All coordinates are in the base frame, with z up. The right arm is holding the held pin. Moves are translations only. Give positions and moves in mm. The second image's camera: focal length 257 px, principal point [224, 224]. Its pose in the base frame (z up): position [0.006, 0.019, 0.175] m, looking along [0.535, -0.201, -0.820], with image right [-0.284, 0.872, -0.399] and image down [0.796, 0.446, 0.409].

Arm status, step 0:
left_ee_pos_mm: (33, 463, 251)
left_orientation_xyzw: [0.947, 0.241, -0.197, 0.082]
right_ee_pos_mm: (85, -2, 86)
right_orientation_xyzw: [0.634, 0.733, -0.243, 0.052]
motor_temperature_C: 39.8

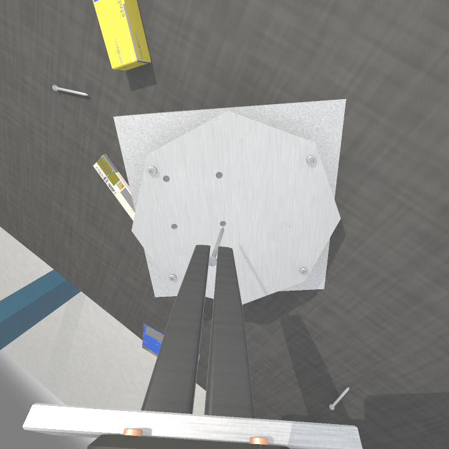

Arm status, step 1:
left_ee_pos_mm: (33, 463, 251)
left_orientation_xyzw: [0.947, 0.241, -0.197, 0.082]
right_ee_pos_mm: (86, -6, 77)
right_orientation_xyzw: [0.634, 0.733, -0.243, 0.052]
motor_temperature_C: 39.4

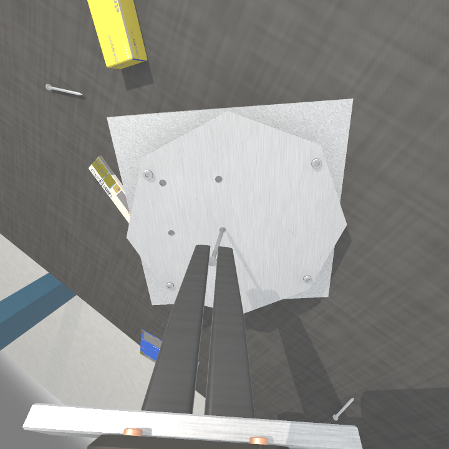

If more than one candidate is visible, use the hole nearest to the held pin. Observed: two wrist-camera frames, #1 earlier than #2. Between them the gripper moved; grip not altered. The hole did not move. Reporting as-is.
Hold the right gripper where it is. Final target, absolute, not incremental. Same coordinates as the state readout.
(86, -6, 77)
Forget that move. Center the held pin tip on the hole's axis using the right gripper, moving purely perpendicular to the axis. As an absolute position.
(89, -5, 77)
